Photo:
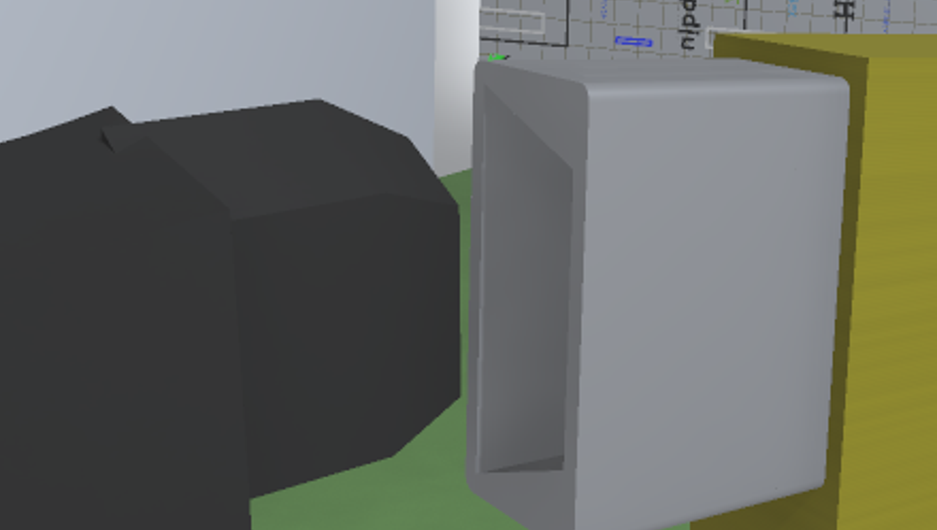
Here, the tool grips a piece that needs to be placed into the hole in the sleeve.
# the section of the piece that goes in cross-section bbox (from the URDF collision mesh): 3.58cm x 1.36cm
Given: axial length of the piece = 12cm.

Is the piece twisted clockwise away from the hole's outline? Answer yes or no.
Yes

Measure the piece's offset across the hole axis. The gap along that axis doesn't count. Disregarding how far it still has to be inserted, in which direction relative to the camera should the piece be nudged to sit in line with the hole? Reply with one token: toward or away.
toward

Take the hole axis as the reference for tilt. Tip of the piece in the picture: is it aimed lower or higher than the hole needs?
higher

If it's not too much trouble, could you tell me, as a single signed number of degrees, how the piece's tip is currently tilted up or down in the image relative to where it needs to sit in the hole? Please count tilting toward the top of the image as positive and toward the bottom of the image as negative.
+5.8°

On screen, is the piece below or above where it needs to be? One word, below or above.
above

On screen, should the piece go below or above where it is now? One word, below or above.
below

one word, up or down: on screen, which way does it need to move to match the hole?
down

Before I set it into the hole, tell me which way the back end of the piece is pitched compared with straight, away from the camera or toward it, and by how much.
Away from the camera by 2.0°

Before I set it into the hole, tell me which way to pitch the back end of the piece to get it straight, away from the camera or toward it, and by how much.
Toward the camera by 2.0°

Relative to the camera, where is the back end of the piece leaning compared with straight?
Away from the camera
